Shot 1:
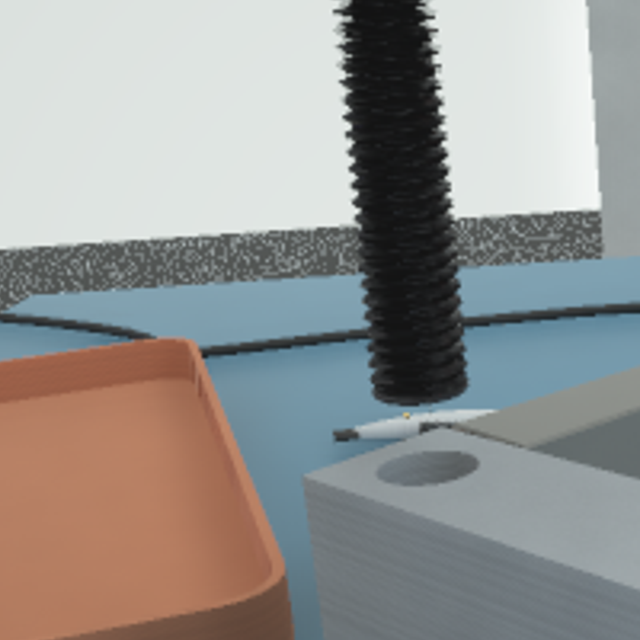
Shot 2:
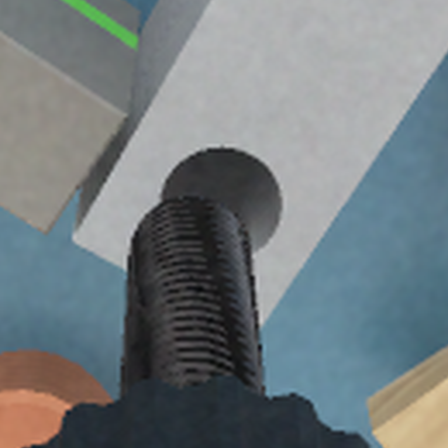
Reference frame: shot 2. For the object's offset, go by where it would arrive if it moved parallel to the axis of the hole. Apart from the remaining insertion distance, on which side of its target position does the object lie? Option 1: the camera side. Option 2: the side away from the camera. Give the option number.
2

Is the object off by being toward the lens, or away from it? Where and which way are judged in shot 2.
Away from the lens, 1.4 mm.

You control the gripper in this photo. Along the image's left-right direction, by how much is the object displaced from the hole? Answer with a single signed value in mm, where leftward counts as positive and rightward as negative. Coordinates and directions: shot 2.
+4.1 mm
